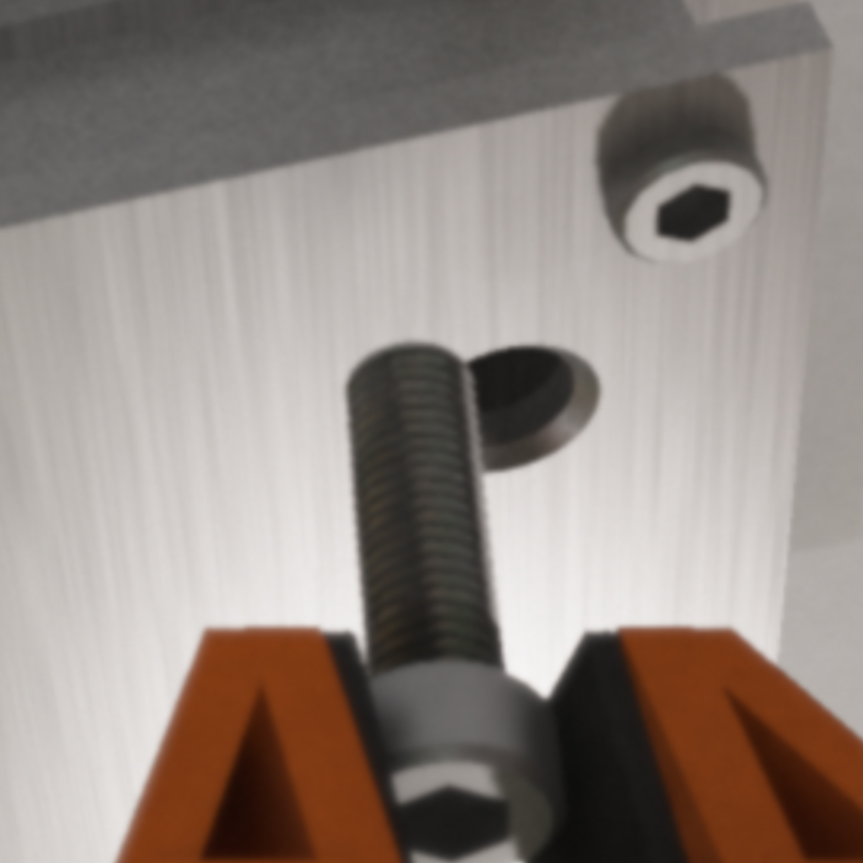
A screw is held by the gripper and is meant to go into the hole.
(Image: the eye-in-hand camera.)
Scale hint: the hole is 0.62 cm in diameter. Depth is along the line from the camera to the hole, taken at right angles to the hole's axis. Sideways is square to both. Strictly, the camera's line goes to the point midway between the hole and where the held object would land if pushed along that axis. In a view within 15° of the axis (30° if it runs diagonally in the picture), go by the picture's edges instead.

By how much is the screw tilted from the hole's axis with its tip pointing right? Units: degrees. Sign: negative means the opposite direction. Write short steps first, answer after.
Tip at (407, 383)
20 mm back along its center line: (444, 764)
If it were straight, that would be at (538, 769)
The difference has a component of 86.3 px left
At about 29.57 px/mm, that's 86.3 / 29.57 = 2.9 mm
Its rear end leans asin(2.9 / 20) = 8° that way, so its tip points right
Answer: 8

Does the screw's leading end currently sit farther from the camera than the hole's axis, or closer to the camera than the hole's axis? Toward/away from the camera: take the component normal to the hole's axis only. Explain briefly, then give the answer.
Tip at (407, 383), hole at (506, 410)
Gap along the axis ≈ 6.7 mm
Pushed straight in, it lands at (370, 271)
Its miss has a component of 175.9 px closer to the camera
Scale that way ≈ 16.14 px/mm
Offset = 175.9 / 16.14 = 10.9 mm
Answer: closer
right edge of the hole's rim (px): (579, 386)
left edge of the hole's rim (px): (435, 434)
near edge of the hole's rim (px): (491, 365)
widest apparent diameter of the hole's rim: 151 px
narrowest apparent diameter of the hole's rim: 94 px
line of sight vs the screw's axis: 43°
